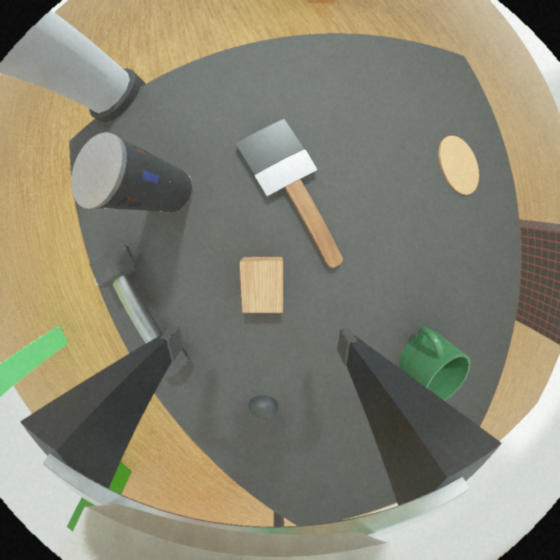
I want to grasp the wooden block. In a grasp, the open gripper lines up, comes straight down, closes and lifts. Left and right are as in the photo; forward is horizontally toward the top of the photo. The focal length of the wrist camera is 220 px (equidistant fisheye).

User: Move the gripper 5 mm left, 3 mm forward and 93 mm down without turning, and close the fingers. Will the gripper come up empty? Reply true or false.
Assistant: true

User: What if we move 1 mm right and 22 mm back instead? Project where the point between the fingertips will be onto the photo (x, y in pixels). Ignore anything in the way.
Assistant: (261, 368)

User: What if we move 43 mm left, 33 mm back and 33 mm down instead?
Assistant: (211, 353)
